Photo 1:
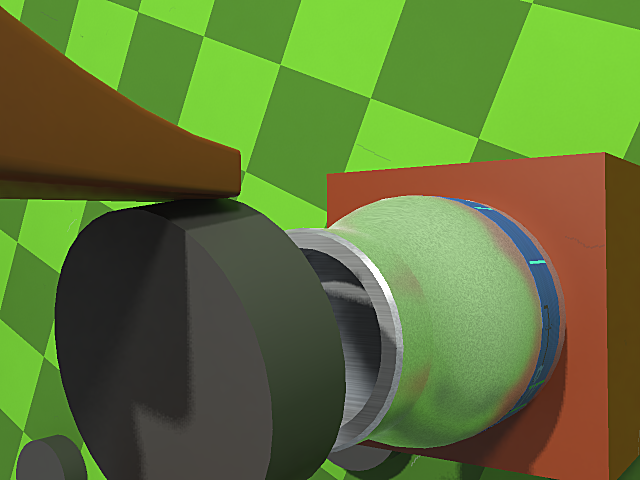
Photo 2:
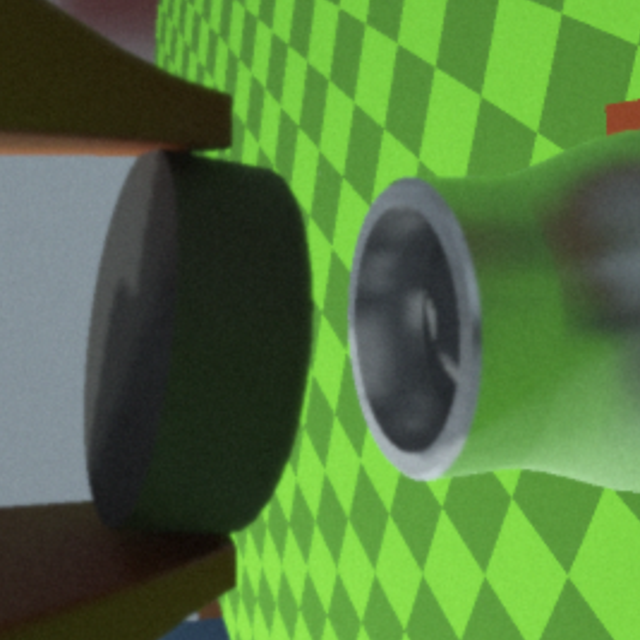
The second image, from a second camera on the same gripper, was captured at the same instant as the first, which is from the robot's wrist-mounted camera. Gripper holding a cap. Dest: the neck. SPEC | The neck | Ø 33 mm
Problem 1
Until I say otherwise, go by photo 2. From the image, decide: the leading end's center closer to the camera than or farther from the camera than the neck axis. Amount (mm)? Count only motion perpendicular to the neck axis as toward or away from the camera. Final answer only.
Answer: 1.7 mm farther
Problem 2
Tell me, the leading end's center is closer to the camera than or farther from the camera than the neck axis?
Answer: Farther
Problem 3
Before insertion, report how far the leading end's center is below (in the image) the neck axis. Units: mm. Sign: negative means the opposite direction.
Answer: 1.1
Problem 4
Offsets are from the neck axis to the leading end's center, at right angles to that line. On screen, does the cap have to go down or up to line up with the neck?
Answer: Up
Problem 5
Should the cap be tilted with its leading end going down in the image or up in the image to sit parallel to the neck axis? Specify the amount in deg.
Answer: 8° up
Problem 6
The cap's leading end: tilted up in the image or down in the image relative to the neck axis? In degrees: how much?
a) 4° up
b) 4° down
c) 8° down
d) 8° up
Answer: c
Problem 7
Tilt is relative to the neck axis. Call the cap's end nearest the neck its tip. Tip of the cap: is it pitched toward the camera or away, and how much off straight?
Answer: Away, 6°
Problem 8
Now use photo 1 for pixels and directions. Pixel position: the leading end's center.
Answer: [226, 346]
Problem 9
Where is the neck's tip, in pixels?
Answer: [300, 340]
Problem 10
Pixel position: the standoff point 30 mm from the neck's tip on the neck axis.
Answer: [144, 369]
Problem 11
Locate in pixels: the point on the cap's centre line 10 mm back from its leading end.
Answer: [163, 369]
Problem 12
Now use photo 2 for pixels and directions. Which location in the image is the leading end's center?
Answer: [236, 349]
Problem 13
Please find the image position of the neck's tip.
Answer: [400, 329]
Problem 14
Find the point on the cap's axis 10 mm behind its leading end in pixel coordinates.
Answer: [142, 338]
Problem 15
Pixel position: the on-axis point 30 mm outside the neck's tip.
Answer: [121, 342]
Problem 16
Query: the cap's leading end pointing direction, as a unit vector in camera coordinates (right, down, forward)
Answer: [0.90, 0.16, 0.40]
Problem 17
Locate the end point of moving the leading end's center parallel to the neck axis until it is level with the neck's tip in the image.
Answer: [395, 340]
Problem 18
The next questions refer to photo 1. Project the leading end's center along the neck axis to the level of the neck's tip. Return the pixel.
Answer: [309, 331]
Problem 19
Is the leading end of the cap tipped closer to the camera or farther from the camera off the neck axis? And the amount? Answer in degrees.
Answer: 7° closer
